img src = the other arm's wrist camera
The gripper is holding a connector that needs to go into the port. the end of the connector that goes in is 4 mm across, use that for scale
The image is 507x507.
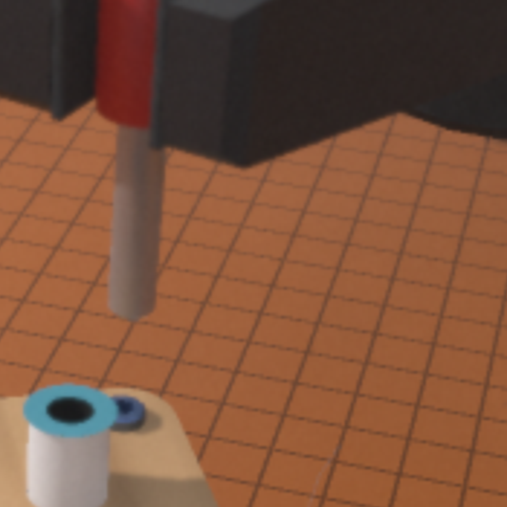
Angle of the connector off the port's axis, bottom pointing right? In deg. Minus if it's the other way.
0

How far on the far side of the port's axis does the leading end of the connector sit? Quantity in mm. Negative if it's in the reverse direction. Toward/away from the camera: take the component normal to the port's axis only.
-3.0

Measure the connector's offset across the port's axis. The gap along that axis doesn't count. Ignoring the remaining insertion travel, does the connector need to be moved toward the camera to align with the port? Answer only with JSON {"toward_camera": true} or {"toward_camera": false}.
{"toward_camera": false}

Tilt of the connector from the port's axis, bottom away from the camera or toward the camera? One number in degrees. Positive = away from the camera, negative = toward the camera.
0

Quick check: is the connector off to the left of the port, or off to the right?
It's off to the right.

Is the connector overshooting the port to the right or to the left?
right

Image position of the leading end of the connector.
(131, 311)

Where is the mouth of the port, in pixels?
(70, 410)

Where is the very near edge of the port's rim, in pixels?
(69, 424)

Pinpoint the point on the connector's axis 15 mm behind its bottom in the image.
(141, 144)

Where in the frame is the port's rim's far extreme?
(71, 397)

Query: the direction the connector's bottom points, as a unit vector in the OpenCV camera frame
[-0.04, 0.77, 0.63]

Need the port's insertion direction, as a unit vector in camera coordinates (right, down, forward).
[-0.04, 0.77, 0.63]

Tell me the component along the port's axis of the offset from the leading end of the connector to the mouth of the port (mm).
12.2

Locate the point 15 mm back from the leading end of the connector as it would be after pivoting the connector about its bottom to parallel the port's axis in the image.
(141, 144)

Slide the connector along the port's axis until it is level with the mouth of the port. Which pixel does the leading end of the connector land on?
(123, 432)
